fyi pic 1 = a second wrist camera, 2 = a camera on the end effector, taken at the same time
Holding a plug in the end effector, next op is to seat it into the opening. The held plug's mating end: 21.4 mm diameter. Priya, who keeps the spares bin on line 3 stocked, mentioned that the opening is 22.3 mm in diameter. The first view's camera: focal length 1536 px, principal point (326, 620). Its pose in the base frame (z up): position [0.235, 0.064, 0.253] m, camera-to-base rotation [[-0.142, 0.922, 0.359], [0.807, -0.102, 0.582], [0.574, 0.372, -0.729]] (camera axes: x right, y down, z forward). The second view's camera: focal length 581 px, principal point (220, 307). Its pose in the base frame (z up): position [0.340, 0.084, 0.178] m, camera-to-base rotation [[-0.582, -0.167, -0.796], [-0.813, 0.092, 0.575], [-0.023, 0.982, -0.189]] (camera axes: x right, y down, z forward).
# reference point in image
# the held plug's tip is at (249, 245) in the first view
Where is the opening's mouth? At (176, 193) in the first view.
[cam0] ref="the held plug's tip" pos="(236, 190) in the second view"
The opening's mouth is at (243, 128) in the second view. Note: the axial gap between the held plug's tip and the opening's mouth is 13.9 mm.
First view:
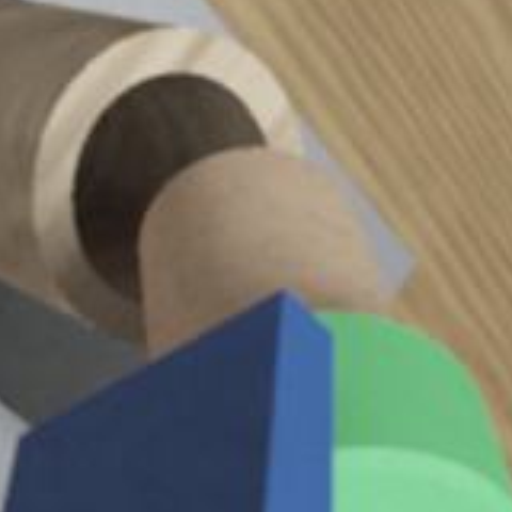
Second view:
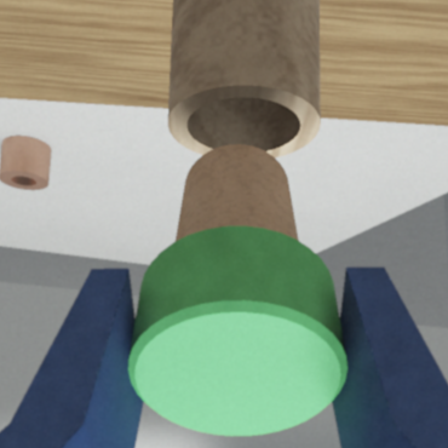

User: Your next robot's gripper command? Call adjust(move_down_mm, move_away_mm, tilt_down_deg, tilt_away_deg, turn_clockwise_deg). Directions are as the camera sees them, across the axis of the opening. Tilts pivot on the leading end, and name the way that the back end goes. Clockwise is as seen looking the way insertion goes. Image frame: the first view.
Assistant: adjust(-2.2, -0.3, -30, 14, 0)
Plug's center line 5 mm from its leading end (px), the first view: (257, 279)
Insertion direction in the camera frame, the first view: [-0.57, -0.37, 0.73]
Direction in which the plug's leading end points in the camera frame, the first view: [-0.17, -0.75, 0.64]
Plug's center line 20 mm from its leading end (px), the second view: (236, 262)
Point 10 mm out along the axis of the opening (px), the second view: (242, 175)
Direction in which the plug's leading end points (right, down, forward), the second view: [0.02, -0.73, 0.69]
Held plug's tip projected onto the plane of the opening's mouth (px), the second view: (237, 123)
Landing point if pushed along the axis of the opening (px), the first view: (172, 217)

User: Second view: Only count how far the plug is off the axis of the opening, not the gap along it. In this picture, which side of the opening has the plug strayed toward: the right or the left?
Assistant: It has strayed toward the left.

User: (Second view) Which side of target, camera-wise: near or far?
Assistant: Near.

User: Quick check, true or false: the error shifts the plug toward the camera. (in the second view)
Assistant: True
